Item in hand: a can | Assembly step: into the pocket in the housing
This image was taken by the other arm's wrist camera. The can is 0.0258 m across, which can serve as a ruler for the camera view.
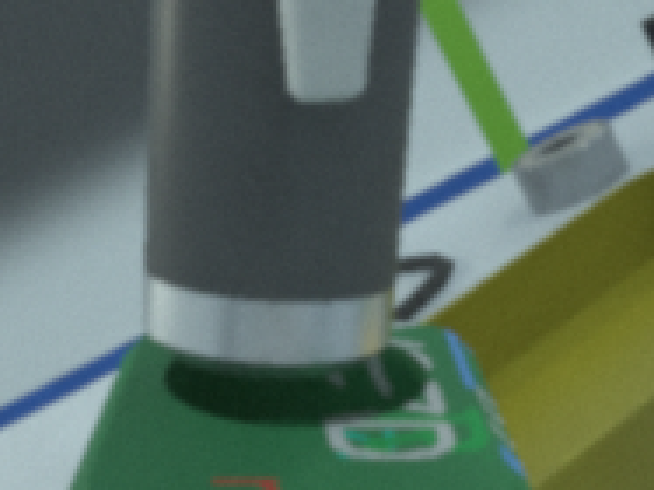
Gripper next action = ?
Tilt the can's tail end 4° to the left and 4° nearer to the camera, pivoting on its leading end. Move the can 3 mm to the right and 1 mm further from the camera. Then guide it straight in.
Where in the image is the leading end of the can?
[266, 344]
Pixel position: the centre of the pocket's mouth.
[296, 372]
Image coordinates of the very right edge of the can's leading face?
[370, 350]
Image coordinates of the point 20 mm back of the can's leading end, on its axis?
[277, 152]
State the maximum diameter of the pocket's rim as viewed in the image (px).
266
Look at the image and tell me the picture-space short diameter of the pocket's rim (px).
98
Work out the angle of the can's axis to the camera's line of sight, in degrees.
74
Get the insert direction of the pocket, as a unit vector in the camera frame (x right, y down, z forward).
[0.00, 0.95, 0.31]
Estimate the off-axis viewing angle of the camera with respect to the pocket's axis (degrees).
68
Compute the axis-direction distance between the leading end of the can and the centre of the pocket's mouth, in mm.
3
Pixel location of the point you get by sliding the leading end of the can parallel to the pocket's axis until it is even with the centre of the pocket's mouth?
[266, 375]
